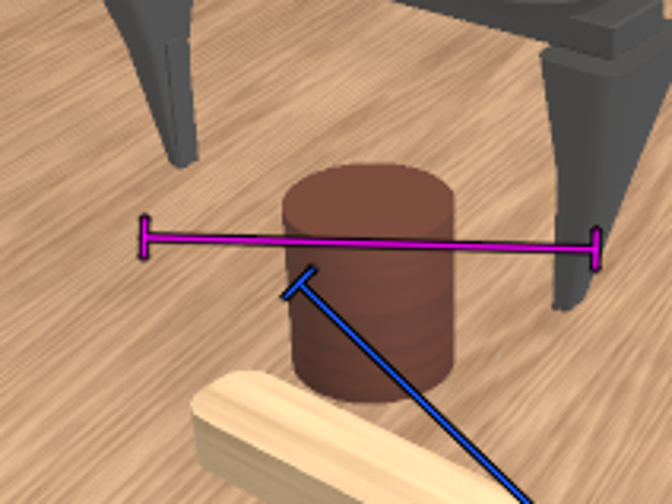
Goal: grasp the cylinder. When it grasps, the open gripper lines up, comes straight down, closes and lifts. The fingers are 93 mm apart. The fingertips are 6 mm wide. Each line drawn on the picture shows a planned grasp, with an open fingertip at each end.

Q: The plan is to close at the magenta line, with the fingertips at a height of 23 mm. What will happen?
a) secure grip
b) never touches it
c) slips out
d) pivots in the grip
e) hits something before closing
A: a
